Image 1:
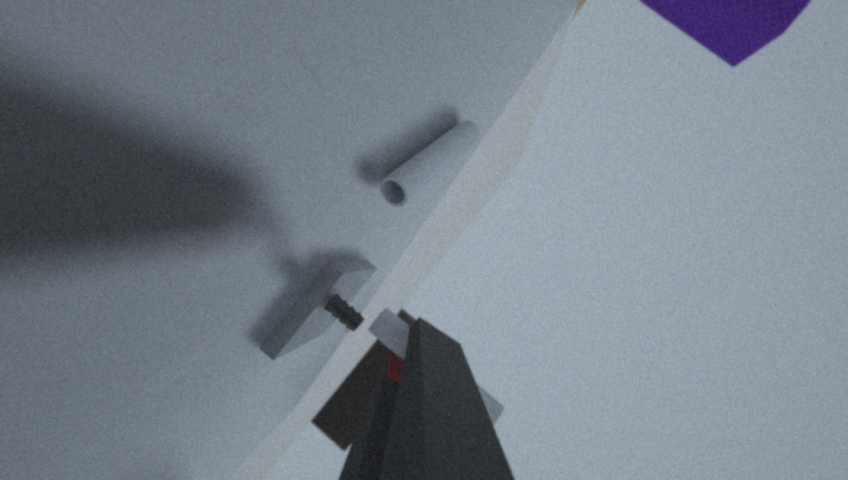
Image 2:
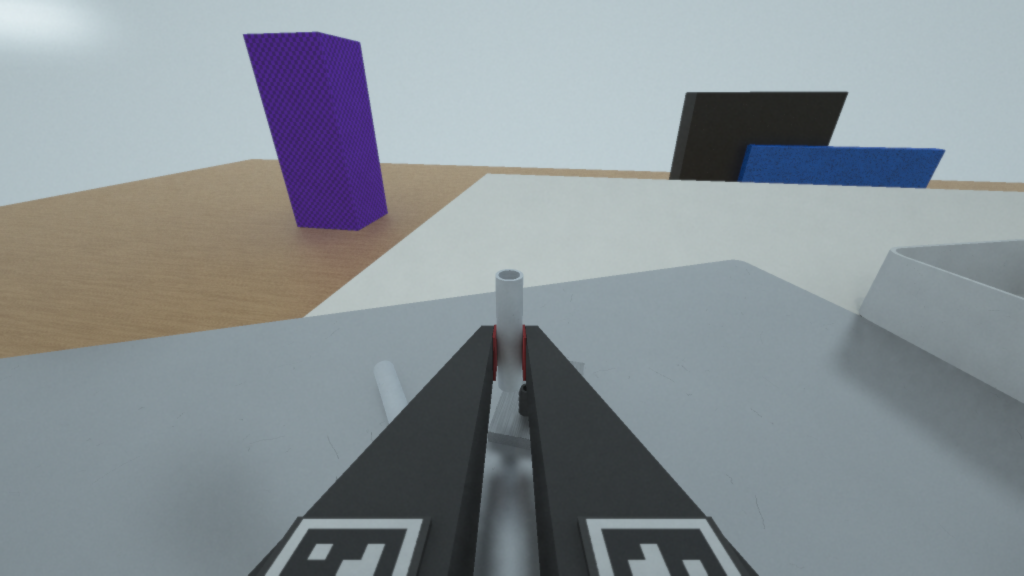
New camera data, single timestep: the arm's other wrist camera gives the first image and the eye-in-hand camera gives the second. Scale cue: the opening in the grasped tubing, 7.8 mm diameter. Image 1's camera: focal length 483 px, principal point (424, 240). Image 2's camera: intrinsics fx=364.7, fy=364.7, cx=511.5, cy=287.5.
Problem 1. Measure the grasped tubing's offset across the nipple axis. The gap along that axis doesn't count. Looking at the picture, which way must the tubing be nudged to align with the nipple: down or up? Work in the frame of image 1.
Down
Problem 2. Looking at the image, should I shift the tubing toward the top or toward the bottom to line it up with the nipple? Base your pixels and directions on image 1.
Shift it toward the bottom of the image.
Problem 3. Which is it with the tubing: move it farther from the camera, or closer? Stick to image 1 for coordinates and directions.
Move it farther from the camera, 5.0 mm.
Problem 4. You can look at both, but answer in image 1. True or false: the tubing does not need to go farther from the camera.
False
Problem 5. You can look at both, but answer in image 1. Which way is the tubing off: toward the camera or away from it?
Toward the camera, 5.0 mm.
